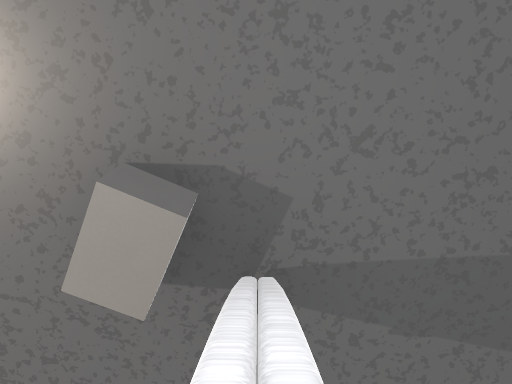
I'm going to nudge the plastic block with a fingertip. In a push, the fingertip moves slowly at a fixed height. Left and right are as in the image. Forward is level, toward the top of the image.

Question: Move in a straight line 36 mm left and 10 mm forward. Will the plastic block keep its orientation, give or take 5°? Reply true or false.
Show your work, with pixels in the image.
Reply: The push goes from (257, 290) to (140, 260).
In the image, it goes mostly left.
The center of mass is at (133, 239). Projected to the push's height, it's at (138, 232).
The push's line passes below the center of mass.
Pushing left, below the center of mass, turns it clockwise.
Answer: false
